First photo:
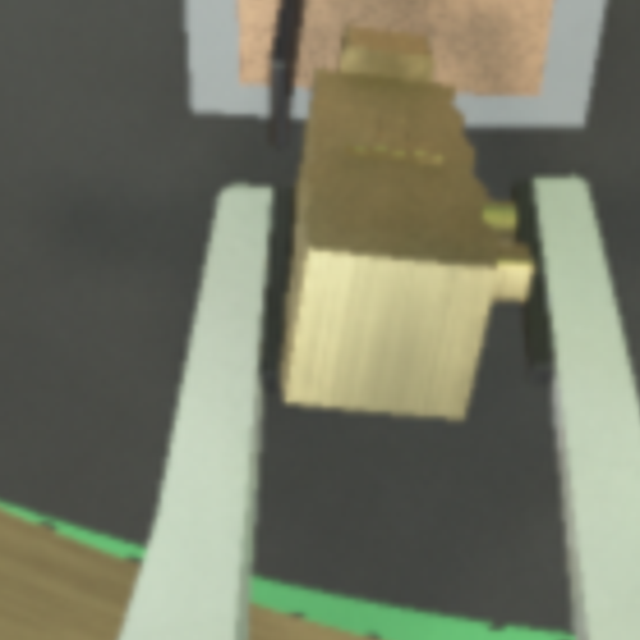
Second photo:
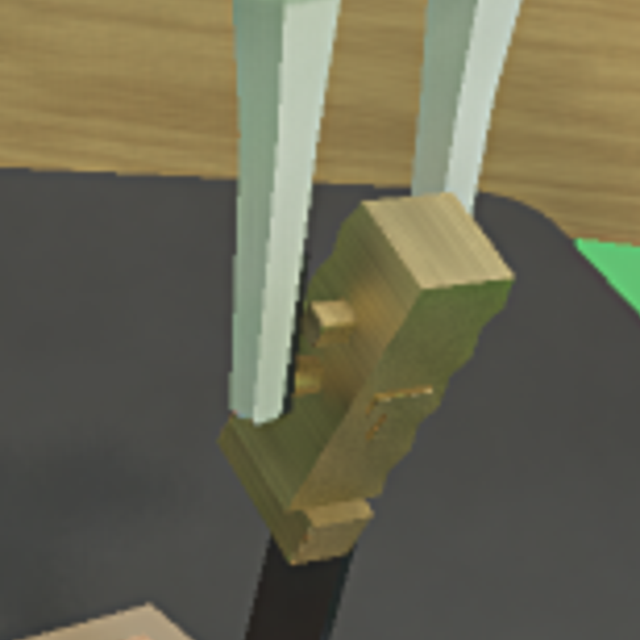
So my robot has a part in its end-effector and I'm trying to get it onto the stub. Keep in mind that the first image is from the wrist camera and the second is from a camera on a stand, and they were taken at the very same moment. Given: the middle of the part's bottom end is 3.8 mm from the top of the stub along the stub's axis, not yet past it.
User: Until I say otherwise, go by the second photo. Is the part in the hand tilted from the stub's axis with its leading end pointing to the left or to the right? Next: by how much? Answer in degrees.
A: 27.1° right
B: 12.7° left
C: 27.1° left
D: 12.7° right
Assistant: B

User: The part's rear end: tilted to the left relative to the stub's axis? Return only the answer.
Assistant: no

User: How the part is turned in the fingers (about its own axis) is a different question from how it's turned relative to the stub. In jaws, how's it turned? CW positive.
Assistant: +9.8°

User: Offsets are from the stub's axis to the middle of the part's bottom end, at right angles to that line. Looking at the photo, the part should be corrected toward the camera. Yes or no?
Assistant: No

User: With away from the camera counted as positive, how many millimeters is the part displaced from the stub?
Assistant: -11.2 mm

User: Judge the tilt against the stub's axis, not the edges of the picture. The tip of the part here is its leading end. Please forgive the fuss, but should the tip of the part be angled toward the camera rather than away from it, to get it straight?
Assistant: Yes

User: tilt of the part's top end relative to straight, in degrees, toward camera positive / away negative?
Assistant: +14.4°

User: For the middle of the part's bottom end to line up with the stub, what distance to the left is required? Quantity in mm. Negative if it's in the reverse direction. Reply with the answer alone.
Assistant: -5.9

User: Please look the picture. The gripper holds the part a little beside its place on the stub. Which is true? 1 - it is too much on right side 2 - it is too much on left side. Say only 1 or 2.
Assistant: 2

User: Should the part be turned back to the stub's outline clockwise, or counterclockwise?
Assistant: counterclockwise

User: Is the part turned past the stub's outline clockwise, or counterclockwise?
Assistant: clockwise
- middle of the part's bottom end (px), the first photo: (373, 115)
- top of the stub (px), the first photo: (277, 109)
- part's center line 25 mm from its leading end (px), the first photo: (379, 200)
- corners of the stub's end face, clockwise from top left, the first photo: (272, 68), (281, 68), (281, 147), (273, 147)
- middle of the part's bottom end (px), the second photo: (281, 497)
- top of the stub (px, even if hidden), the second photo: (324, 493)
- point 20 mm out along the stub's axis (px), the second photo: (355, 374)
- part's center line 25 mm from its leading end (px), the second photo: (351, 381)
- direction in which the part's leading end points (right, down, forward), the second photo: [-0.30, 0.67, 0.68]
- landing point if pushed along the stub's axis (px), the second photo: (275, 519)
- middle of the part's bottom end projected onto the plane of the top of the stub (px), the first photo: (374, 96)
